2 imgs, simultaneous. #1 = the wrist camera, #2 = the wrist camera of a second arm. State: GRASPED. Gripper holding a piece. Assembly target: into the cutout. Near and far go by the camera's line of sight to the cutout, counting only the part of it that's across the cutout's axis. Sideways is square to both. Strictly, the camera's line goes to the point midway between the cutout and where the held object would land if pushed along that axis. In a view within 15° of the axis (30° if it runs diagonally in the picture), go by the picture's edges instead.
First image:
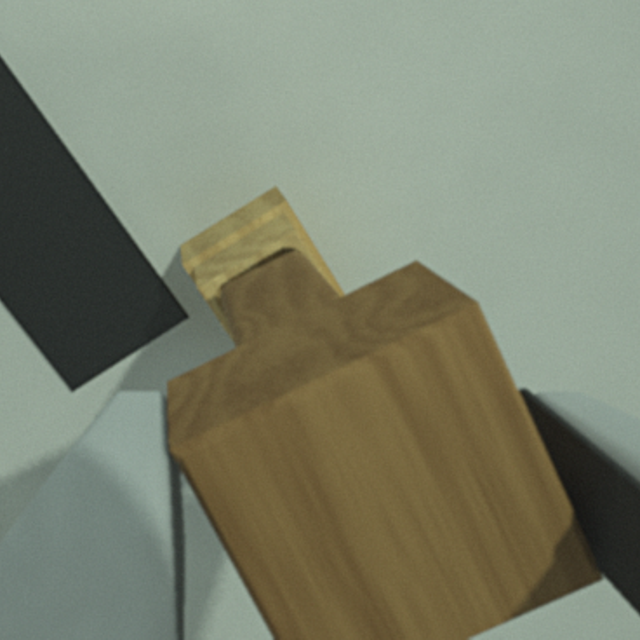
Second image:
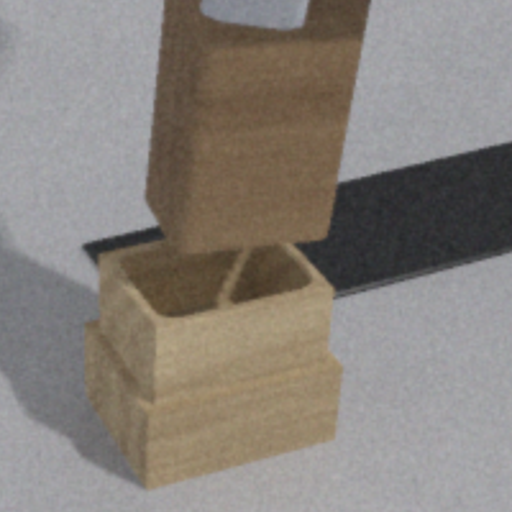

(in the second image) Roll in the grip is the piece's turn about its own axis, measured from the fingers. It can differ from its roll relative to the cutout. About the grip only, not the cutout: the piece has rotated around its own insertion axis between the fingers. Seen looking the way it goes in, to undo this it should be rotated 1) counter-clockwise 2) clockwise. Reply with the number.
2
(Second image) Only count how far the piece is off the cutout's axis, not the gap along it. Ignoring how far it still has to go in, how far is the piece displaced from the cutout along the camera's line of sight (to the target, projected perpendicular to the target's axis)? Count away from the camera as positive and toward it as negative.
+1 mm
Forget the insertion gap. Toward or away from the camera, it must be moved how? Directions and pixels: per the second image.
Toward the camera
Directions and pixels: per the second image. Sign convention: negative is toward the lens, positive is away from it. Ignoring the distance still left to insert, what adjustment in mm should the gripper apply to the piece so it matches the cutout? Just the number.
-1
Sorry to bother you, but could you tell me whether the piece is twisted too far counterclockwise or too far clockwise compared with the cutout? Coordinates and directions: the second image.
Clockwise
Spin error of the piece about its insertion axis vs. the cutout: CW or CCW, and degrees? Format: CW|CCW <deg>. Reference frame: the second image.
CW 6
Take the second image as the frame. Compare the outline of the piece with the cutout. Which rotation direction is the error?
Clockwise
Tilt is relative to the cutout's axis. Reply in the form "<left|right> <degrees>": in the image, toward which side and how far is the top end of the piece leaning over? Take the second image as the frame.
right 4
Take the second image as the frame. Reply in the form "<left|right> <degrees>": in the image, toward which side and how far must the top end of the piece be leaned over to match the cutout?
left 4
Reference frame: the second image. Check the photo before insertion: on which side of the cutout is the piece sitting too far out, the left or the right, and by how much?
The right, 3 mm
